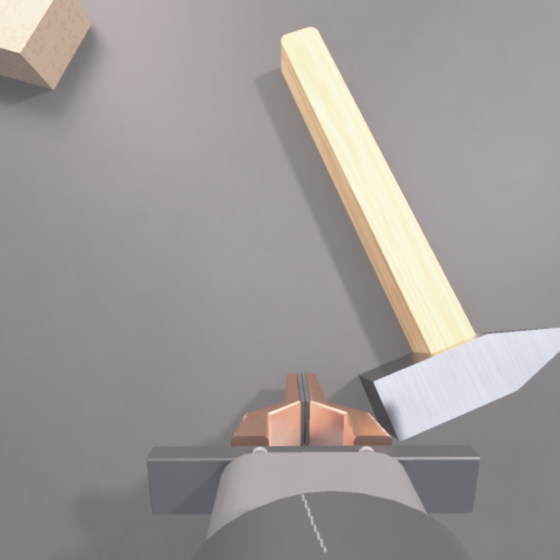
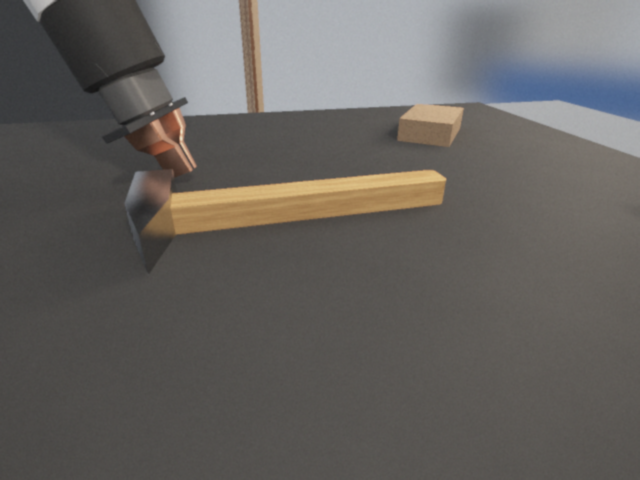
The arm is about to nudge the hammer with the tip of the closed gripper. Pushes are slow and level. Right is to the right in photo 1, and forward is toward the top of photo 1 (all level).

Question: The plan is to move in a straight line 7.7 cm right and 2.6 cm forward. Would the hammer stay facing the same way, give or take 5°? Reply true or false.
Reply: true

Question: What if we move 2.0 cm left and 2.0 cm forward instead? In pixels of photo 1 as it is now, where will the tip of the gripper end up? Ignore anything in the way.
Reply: (262, 352)
